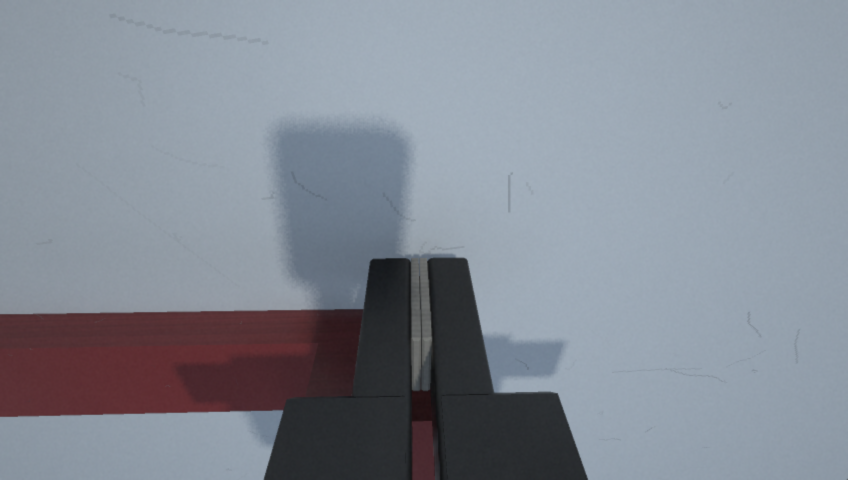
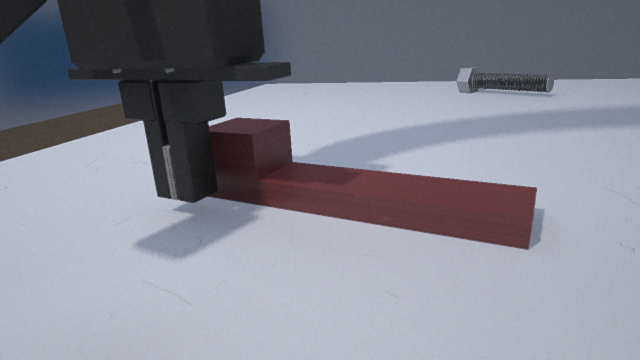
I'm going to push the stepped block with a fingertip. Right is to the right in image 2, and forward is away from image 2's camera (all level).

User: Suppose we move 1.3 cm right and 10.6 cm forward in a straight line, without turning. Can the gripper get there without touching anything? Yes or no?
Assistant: No
